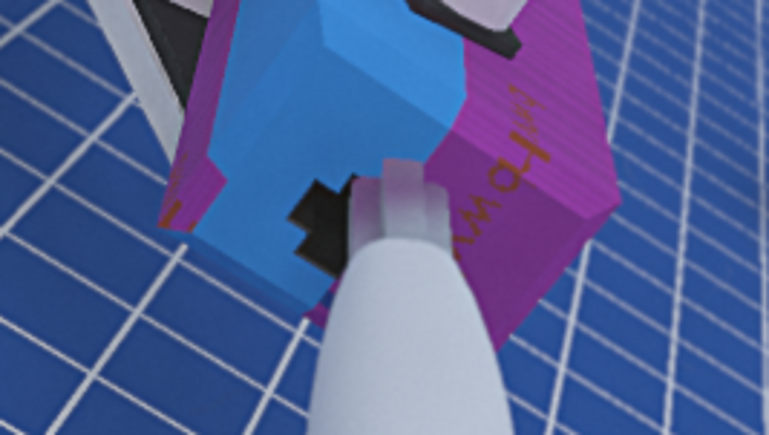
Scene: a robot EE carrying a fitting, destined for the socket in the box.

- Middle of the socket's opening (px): (345, 227)
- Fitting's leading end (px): (397, 193)
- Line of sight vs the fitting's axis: 26.7°
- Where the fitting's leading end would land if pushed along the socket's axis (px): (397, 163)
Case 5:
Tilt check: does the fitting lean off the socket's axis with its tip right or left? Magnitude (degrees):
Left, 1.4°
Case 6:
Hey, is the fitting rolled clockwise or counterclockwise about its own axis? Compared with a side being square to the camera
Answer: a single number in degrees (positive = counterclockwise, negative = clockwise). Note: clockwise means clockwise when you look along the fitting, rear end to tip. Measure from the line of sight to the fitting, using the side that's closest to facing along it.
-8.5
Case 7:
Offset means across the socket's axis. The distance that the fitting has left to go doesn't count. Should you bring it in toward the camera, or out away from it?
Out away from it
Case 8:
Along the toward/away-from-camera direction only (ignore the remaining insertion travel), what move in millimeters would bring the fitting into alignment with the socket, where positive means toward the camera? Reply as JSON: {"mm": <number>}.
{"mm": -4.8}
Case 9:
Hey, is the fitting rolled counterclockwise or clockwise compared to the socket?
Counterclockwise
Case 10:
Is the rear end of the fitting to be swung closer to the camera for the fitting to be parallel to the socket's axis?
Yes
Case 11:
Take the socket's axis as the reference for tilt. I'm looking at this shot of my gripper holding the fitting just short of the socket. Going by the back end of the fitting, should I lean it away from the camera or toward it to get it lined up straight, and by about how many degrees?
Toward the camera, 2.2°
